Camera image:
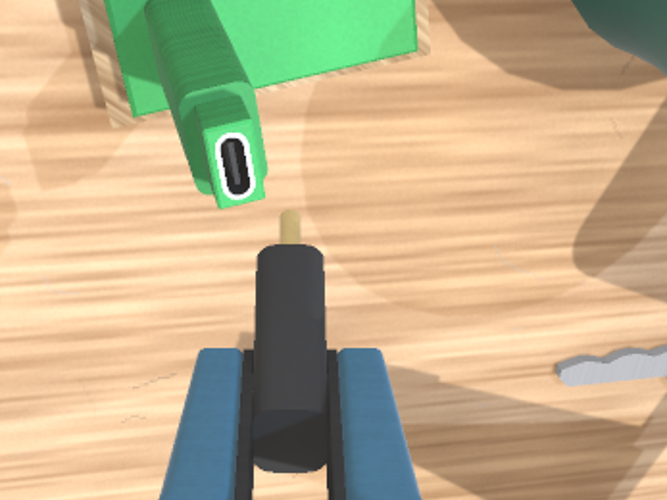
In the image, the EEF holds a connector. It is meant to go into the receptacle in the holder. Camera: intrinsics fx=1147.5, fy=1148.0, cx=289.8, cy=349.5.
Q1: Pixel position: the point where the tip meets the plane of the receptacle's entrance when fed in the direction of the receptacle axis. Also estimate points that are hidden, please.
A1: (248, 140)
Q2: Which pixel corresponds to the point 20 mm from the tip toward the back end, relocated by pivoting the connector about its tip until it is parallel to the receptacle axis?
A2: (333, 332)
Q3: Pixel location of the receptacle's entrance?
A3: (235, 166)
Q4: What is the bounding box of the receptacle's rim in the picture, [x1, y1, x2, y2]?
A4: [220, 137, 250, 195]
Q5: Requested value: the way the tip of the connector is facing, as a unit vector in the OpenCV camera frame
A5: [0.00, -0.75, 0.66]
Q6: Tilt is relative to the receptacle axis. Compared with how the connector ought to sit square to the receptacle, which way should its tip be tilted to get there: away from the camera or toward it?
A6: Away from the camera
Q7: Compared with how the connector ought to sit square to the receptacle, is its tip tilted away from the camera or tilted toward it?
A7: Toward it
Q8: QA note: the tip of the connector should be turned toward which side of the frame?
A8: Left
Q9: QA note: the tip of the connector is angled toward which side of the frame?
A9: Right
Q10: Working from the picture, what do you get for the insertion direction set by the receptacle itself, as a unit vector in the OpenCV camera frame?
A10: [-0.23, -0.59, 0.77]
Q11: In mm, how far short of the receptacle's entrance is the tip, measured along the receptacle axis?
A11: 24.8 mm
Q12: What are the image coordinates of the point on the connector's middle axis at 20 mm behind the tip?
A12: (290, 362)
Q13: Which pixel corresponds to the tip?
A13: (290, 234)
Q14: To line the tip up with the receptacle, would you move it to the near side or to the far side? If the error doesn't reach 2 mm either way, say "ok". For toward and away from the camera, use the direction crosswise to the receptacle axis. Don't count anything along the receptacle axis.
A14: Far side
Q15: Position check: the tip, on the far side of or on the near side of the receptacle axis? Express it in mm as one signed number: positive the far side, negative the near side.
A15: -3.0
